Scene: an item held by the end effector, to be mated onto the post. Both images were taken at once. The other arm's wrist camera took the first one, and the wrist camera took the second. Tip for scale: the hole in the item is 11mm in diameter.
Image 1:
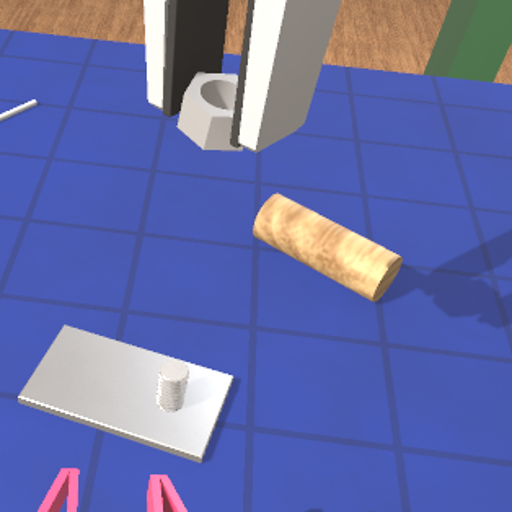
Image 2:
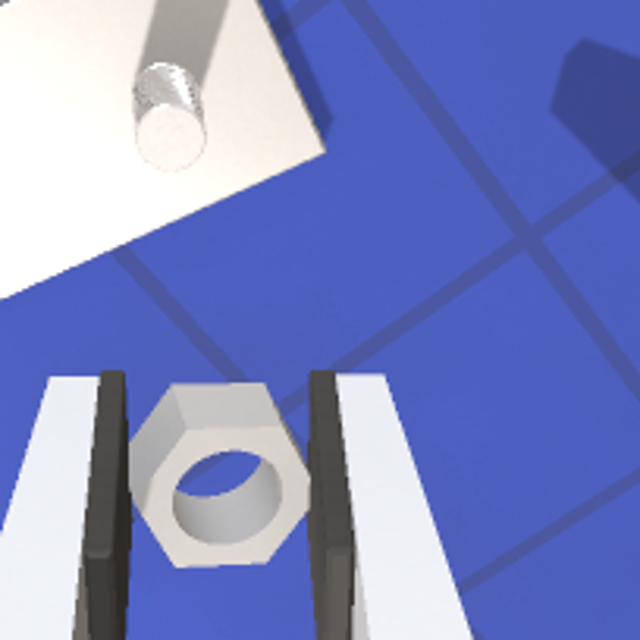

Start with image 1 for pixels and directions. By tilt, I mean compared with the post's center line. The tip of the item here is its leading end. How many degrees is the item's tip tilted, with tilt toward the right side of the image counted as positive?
-6°
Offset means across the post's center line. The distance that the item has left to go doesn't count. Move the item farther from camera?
No
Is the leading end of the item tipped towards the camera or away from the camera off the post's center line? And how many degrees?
Away, 5°
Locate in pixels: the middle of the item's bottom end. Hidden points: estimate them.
(215, 129)
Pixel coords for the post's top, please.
(174, 369)
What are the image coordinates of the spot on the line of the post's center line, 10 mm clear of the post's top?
(177, 348)
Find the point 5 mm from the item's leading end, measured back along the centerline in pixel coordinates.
(220, 109)
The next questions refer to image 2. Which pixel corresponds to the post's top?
(170, 139)
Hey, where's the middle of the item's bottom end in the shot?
(210, 451)
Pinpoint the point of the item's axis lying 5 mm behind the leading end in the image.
(220, 478)
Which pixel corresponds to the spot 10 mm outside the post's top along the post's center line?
(174, 169)
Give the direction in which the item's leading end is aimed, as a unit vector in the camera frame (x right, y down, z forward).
[-0.24, -0.61, 0.76]
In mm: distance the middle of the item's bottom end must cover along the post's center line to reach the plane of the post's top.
81.3 mm
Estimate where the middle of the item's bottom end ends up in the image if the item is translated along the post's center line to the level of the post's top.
(173, 130)
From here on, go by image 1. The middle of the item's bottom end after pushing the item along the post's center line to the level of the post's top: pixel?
(177, 368)
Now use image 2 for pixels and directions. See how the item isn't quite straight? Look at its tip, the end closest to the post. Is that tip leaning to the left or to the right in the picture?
Left
